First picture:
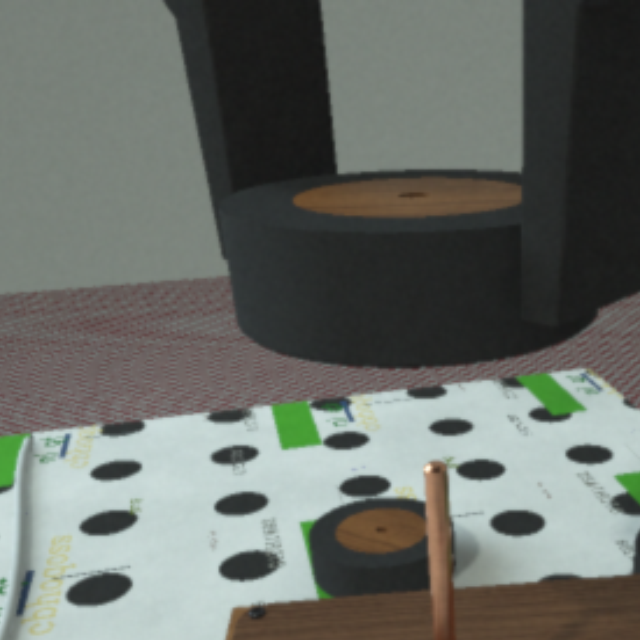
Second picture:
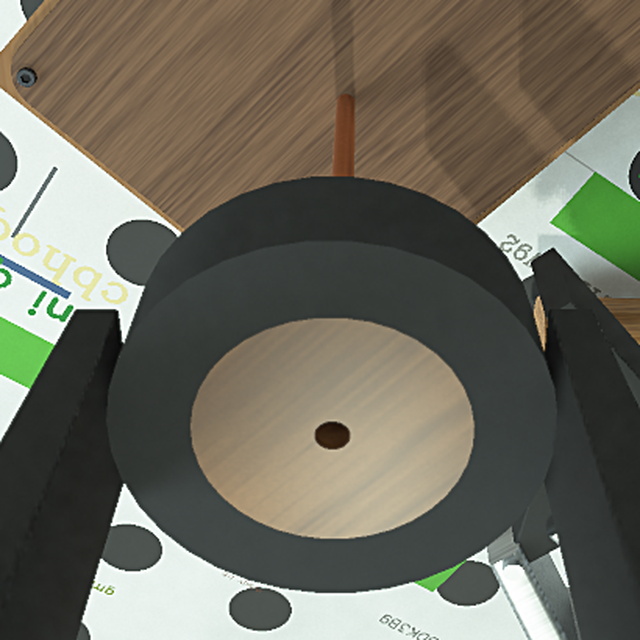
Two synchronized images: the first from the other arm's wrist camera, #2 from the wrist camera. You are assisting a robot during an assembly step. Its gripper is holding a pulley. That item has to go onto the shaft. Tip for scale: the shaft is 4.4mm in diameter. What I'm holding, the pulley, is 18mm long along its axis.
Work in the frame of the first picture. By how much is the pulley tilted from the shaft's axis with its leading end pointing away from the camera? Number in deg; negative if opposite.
0

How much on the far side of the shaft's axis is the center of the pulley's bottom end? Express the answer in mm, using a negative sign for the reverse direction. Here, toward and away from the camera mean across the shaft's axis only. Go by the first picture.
-1.1

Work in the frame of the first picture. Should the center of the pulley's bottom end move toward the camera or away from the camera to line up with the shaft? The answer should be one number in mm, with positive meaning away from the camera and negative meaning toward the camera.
1.1

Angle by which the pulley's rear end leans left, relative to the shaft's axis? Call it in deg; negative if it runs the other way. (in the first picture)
0

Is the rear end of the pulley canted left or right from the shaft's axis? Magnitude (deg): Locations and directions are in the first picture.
0°
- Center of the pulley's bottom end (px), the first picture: (420, 311)
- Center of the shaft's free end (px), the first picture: (435, 463)
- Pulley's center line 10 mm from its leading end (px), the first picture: (416, 248)
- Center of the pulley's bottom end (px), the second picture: (335, 352)
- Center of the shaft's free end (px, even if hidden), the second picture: (340, 246)
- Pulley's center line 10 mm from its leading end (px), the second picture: (333, 396)
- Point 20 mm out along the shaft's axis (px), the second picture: (337, 313)
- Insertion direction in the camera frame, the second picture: [0.00, -0.45, 0.89]
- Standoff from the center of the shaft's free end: 27.7 mm
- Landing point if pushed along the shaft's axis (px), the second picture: (339, 254)
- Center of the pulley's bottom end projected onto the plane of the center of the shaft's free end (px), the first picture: (428, 466)
